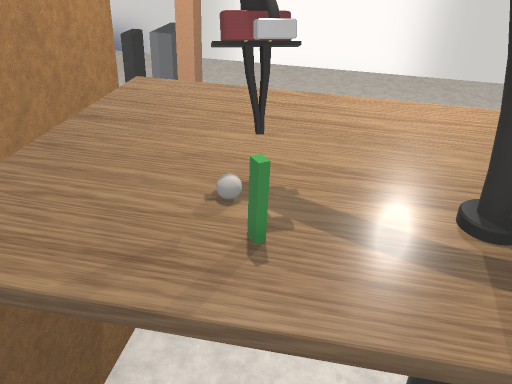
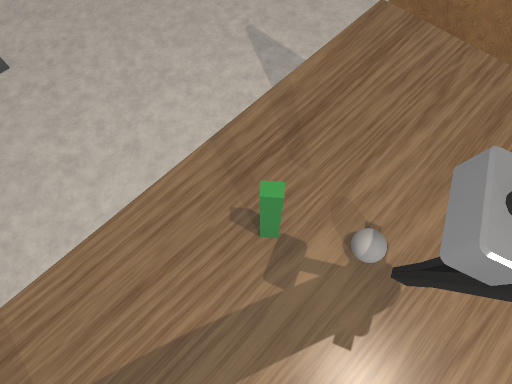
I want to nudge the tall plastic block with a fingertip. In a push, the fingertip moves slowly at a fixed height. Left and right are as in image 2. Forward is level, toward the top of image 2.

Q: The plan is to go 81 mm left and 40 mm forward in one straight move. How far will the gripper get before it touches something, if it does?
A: All the way

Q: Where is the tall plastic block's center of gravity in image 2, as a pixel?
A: (270, 213)
